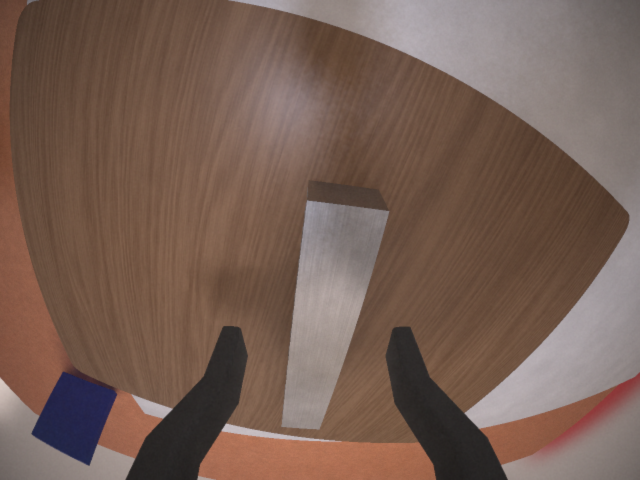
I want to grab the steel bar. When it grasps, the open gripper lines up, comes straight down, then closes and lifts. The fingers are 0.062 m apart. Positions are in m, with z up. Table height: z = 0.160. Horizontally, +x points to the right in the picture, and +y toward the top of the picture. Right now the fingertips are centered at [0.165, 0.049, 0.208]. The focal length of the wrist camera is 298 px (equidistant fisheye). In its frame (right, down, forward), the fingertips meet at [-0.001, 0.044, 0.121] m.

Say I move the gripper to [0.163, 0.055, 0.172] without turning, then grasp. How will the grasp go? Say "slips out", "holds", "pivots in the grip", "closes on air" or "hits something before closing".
pivots in the grip
